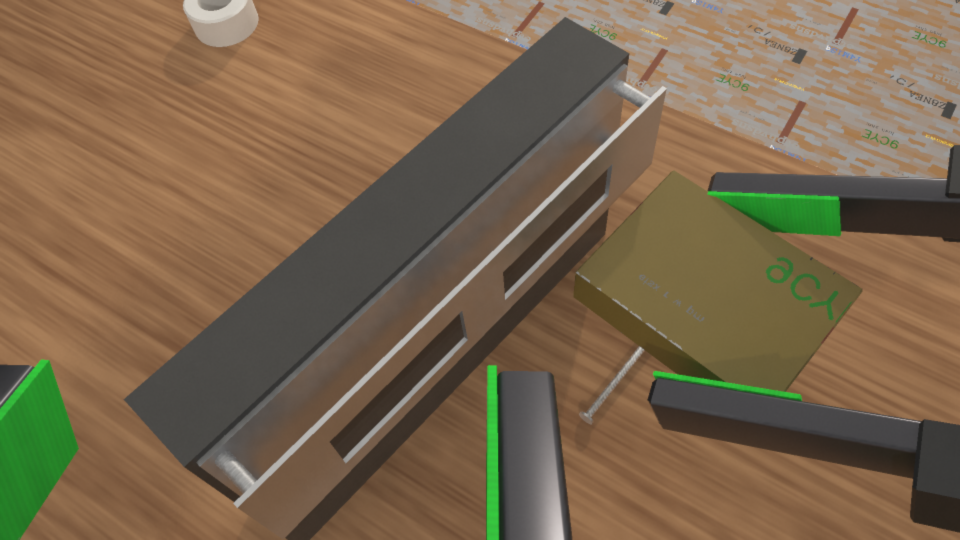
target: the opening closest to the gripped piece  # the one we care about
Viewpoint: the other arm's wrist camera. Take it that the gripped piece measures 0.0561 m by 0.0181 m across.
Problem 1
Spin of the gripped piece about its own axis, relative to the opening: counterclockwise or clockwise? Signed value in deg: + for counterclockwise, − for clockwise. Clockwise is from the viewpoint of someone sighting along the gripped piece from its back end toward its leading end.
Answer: 0

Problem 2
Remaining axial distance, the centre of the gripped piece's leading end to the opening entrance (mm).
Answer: 13.7 mm

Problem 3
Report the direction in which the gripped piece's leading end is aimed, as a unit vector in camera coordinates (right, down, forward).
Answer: [-0.74, -0.57, 0.37]

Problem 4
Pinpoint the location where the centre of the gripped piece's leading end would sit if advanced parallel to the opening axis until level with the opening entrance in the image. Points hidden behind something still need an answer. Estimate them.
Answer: (592, 212)

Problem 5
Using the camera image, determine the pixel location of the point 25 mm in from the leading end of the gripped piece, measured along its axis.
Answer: (680, 271)

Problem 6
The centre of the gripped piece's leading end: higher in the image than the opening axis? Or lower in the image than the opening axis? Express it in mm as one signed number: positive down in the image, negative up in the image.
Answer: -12.5

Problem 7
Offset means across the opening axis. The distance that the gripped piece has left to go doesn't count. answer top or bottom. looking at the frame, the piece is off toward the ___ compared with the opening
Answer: top

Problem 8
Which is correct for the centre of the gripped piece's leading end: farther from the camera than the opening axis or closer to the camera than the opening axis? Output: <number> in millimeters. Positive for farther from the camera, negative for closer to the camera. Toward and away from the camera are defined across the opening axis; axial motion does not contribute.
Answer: 18.3

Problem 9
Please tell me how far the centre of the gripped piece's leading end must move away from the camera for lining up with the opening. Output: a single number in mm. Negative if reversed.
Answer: -18.3

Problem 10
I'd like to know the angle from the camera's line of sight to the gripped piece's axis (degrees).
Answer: 75

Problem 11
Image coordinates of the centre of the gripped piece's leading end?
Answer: (622, 232)

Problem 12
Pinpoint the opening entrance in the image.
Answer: (559, 231)

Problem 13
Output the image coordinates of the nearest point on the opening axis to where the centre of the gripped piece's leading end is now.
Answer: (589, 253)

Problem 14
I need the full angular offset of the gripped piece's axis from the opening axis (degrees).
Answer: 1
